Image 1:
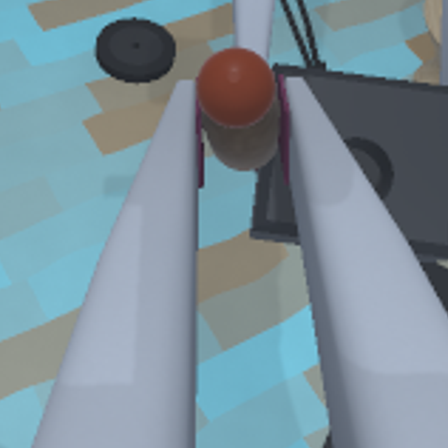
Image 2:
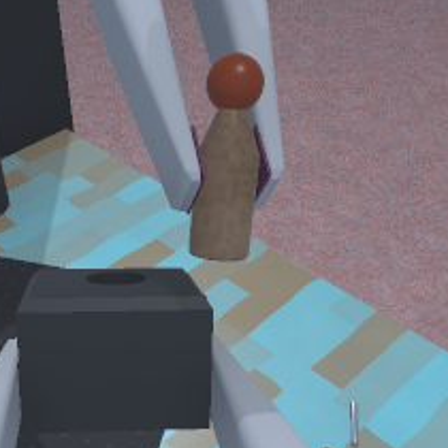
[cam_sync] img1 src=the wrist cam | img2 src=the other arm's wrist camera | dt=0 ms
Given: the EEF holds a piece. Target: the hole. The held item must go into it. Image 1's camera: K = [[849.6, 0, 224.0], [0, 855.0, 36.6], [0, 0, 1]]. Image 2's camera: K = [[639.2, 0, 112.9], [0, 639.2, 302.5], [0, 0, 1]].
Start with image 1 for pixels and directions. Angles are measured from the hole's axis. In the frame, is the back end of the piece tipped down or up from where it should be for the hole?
up
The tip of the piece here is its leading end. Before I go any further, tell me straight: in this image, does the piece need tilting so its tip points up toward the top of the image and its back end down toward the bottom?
Yes
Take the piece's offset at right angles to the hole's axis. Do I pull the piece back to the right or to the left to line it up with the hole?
right
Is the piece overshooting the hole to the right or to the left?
left
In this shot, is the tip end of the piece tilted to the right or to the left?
It's tilted to the right.
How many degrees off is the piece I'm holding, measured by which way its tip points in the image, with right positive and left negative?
3.3°
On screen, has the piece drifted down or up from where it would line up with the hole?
Up
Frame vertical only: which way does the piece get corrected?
Toward the bottom
